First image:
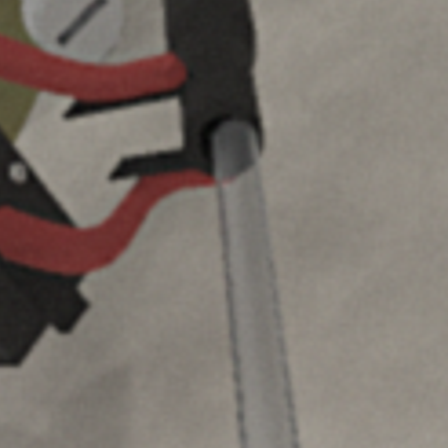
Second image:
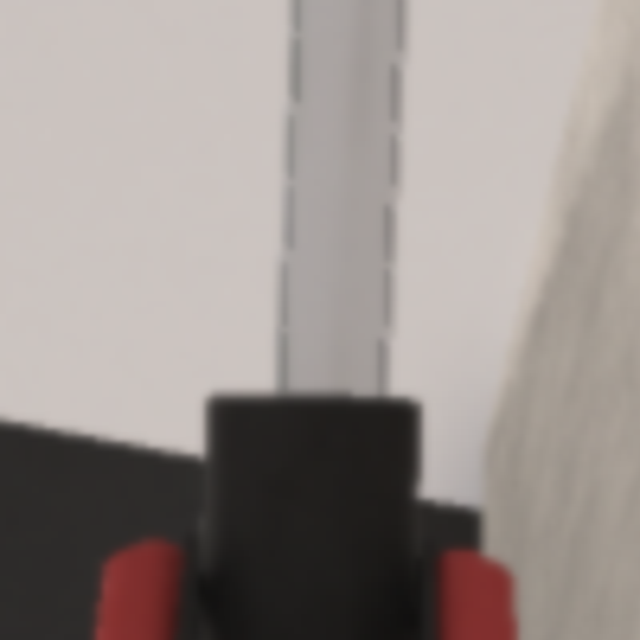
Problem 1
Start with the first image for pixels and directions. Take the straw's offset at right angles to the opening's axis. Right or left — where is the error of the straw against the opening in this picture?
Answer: Right

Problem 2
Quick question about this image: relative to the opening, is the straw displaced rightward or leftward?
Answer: It's displaced rightward.

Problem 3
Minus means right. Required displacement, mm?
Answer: 2.1 mm
